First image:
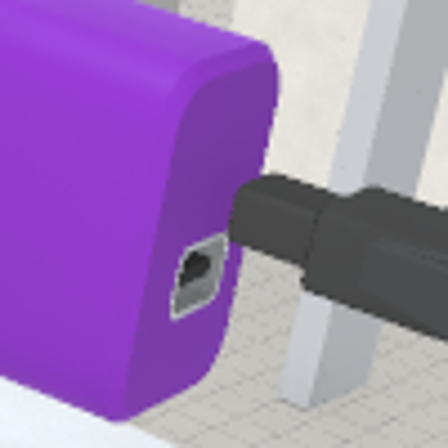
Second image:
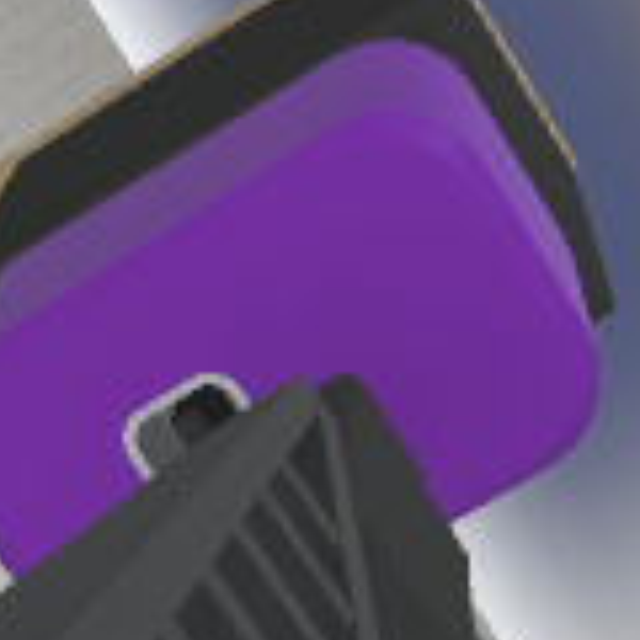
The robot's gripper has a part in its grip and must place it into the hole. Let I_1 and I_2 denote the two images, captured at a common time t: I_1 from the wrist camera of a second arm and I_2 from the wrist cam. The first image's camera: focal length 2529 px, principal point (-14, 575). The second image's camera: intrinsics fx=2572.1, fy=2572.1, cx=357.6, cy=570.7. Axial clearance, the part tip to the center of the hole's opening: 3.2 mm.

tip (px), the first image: (250, 205)
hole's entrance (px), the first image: (199, 275)
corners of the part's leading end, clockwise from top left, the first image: (236, 185), (276, 168), (263, 225), (223, 243)
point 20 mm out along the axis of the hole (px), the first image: (342, 328)
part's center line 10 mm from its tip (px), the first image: (322, 231)
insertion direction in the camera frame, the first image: [-0.83, -0.37, 0.42]
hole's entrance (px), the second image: (214, 466)
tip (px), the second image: (348, 453)
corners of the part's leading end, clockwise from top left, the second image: (264, 418), (352, 365), (432, 487), (344, 538)
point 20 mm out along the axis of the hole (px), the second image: (196, 566)
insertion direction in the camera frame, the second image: [0.01, -0.37, 0.93]
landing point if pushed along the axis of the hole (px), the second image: (349, 439)
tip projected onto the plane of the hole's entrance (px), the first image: (228, 197)

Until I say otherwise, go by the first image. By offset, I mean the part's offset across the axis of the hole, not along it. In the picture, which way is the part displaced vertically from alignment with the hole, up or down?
Up

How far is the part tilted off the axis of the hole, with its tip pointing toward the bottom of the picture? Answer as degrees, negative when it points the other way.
0.0

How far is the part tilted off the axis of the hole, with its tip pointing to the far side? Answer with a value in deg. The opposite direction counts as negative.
0.0
